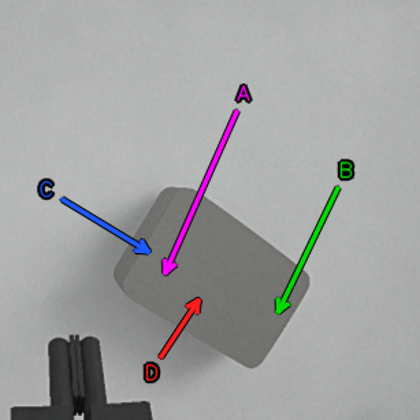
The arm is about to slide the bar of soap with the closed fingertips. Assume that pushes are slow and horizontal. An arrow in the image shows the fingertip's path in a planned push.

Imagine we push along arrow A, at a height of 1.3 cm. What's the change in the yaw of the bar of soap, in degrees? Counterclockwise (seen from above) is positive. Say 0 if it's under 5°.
48
